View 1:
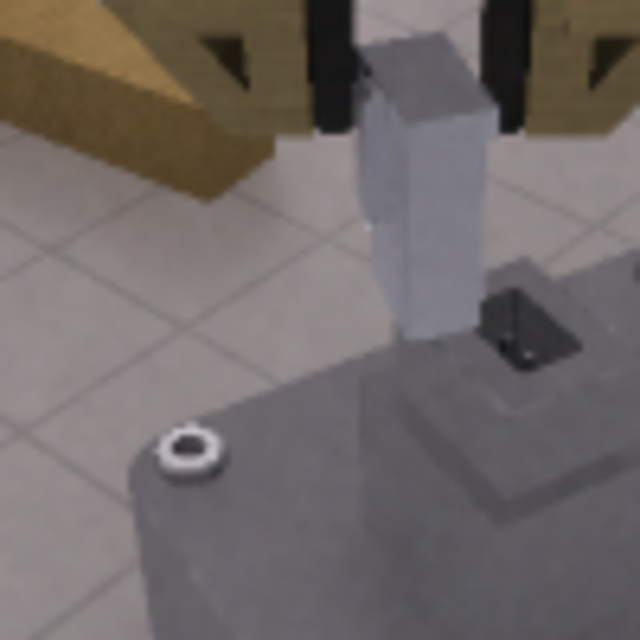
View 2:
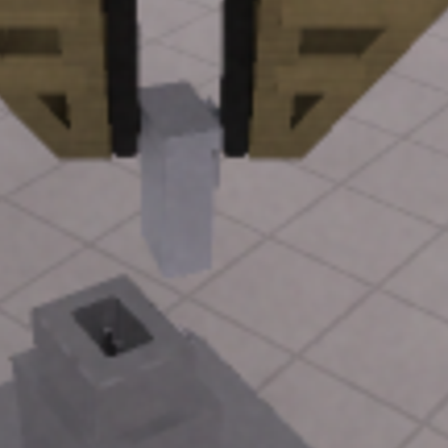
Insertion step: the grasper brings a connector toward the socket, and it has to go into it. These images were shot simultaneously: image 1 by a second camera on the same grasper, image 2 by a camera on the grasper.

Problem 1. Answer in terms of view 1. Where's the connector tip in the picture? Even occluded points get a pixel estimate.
(424, 300)
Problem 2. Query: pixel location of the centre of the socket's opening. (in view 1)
(519, 329)
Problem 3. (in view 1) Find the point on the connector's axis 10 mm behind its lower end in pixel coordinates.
(425, 167)
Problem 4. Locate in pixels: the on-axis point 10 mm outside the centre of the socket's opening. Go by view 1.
(525, 206)
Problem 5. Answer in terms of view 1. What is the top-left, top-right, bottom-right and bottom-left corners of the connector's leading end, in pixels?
(368, 272), (441, 258), (483, 329), (406, 345)
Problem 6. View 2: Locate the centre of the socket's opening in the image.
(111, 325)
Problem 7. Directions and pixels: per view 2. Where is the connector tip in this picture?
(176, 252)
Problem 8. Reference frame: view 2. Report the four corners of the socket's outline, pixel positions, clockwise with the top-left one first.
(68, 312), (114, 294), (156, 339), (108, 358)
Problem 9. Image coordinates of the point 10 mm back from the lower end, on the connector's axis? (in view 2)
(176, 166)
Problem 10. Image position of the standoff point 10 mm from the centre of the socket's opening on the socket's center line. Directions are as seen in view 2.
(107, 244)
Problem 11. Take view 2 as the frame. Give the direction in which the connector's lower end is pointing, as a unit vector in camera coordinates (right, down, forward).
[0.00, 0.76, 0.65]
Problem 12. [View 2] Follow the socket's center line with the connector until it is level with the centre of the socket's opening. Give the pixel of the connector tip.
(176, 297)
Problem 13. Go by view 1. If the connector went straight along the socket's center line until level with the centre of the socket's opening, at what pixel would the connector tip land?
(424, 370)
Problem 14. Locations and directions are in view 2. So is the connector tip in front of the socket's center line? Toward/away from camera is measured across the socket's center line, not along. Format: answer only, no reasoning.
no
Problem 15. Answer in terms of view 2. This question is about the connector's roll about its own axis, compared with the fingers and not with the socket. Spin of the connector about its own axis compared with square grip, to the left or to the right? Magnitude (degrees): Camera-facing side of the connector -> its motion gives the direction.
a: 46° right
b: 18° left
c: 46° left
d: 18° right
d
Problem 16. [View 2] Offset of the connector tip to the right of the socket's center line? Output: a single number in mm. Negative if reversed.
6.6
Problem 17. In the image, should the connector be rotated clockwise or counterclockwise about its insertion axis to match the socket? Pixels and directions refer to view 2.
counterclockwise
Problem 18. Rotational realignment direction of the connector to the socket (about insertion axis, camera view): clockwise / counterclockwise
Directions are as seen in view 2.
counterclockwise
